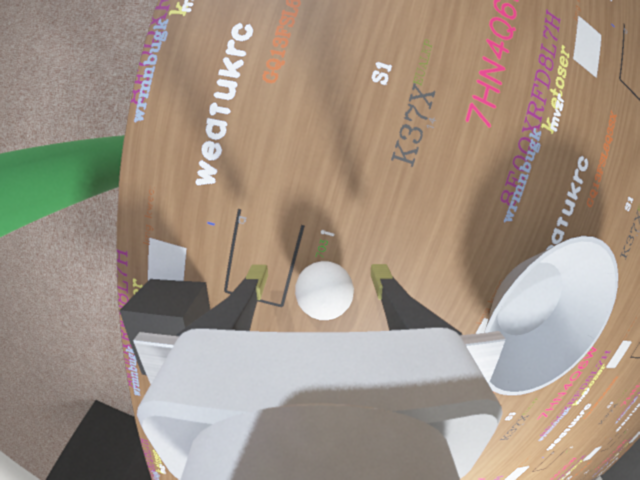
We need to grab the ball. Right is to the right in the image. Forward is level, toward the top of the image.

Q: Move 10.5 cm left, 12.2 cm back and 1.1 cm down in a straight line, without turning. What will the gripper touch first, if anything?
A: The ball
